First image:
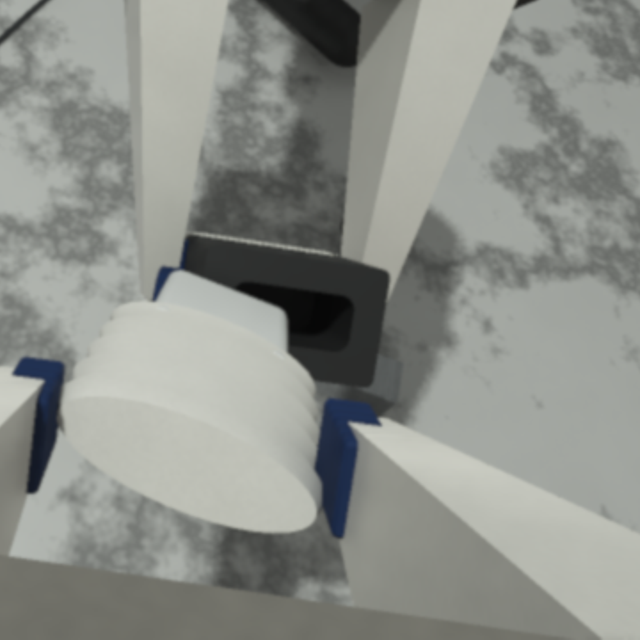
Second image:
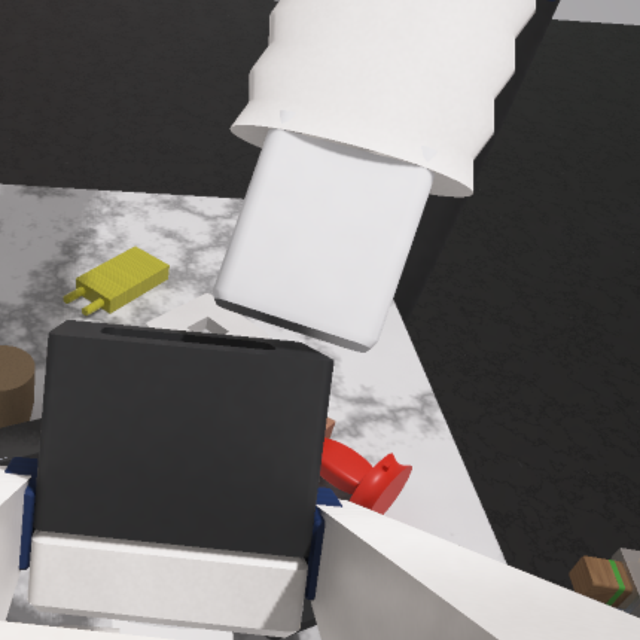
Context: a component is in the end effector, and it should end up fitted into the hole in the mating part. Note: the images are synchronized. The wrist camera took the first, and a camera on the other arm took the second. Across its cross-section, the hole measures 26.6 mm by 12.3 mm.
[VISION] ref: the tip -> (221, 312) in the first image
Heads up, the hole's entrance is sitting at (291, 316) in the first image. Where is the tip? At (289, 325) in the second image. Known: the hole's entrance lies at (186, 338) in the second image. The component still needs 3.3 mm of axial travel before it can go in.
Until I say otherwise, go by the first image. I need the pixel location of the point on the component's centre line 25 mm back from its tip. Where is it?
(212, 350)

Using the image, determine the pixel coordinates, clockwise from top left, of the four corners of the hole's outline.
(234, 279), (356, 297), (347, 353), (225, 336)

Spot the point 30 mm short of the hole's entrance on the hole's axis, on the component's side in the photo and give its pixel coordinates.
(338, 345)

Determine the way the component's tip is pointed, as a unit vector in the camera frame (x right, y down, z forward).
[0.17, -0.15, 0.97]

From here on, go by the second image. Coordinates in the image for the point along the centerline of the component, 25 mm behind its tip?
(342, 174)

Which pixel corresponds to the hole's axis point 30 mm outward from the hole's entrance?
(207, 139)

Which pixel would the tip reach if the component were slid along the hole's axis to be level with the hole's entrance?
(287, 347)

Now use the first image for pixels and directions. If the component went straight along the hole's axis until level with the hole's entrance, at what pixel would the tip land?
(218, 310)

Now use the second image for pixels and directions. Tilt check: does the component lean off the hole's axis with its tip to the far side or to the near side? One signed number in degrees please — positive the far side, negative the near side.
-11

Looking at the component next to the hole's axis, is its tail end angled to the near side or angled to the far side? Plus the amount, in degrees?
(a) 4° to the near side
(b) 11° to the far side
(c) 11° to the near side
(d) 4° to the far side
b

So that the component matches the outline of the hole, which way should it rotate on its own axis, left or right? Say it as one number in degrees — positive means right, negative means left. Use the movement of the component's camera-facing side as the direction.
+11

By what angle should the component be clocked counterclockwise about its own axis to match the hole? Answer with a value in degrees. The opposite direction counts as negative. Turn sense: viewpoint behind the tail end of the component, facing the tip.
+11

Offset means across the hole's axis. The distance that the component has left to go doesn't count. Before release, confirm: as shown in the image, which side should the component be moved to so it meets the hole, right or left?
Left

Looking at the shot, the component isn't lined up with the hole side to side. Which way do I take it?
Left

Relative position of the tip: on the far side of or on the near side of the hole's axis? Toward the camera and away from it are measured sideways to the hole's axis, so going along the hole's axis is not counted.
Far side

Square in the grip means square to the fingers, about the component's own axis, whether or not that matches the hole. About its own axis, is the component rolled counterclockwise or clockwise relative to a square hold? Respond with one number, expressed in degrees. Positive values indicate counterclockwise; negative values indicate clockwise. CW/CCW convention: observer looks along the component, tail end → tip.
-13

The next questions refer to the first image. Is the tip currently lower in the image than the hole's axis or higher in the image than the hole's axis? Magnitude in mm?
Higher, 1.7 mm

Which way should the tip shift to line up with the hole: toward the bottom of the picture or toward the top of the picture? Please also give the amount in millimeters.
Down, 1.7 mm

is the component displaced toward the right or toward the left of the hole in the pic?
toward the left

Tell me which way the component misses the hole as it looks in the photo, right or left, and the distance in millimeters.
Left, 15.6 millimeters

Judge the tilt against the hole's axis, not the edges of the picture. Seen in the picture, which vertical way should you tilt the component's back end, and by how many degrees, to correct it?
Up, 6°

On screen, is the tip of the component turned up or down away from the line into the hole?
up
